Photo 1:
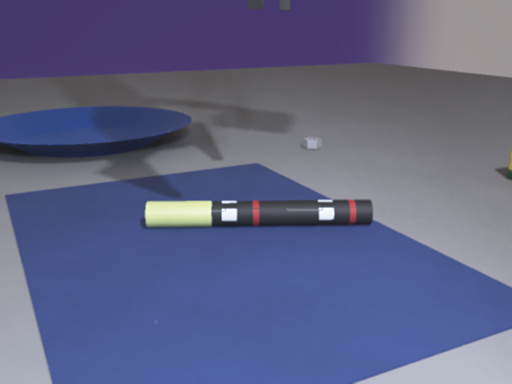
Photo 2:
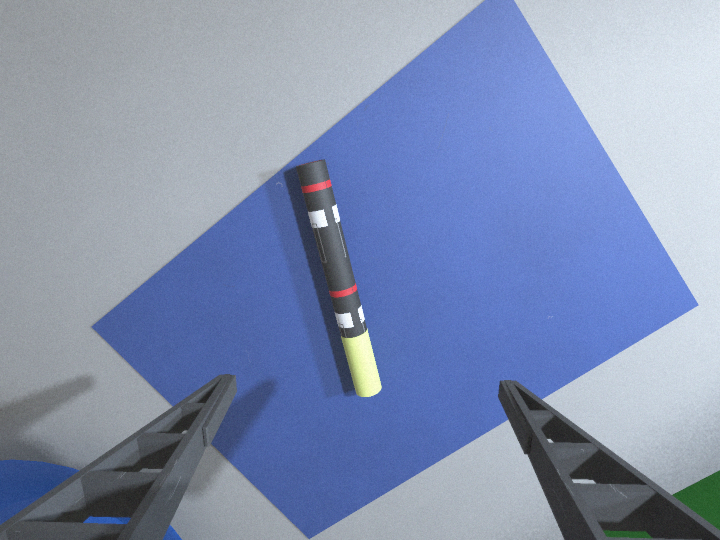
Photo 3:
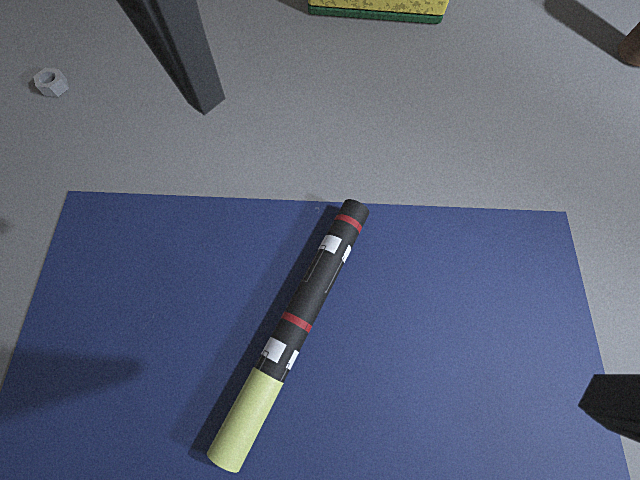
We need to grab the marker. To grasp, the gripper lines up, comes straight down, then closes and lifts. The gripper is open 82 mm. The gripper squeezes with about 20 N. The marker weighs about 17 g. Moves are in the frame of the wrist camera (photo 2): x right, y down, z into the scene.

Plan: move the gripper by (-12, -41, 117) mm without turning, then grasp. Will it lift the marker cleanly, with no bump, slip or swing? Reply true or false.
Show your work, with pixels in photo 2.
Open fingertips: (270, 260) and (414, 262)
Their height above the table: 6 mm
Way in: clear.
The fingers overlap it by 10 mm from their tips.
Width at the pads: 16 mm
Once gripped, the pads press on it about 10° from head-on.
Weight: about 17 g
Center of mass: (342, 285), 15 mm horizontally from the middle of where it's gripped
The pads can hold that.
Answer: true

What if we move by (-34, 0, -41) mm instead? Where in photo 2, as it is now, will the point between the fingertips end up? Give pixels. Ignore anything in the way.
(219, 431)
